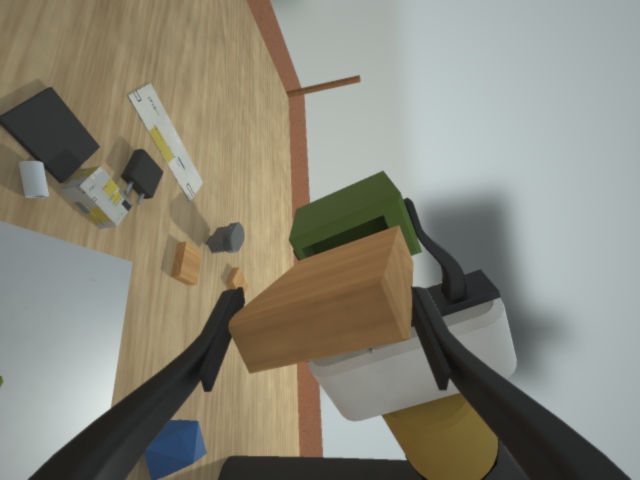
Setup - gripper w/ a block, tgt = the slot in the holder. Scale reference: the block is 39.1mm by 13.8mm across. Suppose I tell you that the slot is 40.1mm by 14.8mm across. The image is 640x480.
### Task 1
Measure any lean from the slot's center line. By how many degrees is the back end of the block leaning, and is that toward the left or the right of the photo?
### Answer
14°, toward the left.
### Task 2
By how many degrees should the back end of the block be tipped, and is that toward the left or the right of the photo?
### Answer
14°, toward the right.
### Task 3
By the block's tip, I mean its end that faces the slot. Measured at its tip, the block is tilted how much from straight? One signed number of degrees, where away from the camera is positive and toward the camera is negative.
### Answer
+14°
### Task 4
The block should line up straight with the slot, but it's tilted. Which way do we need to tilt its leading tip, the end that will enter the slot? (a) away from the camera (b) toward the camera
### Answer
b
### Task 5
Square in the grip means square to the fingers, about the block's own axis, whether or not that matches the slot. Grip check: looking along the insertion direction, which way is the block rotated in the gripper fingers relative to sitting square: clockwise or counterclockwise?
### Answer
Counterclockwise
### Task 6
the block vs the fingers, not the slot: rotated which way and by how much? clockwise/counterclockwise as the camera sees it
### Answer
counterclockwise, 23°
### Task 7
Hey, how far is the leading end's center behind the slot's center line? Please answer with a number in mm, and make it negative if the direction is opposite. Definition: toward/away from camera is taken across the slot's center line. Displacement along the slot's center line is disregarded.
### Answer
-7.6
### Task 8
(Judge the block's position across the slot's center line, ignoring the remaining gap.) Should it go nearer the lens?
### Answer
No
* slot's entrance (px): (347, 245)
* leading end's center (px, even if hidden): (354, 260)
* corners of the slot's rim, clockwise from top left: (301, 248), (383, 214), (394, 242), (314, 274)
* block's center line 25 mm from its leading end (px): (337, 286)
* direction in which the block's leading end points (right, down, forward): [0.30, -0.23, 0.93]
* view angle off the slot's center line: 27 deg
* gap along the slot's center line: 27.9 mm
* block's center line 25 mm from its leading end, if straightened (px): (361, 302)
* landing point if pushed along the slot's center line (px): (348, 230)
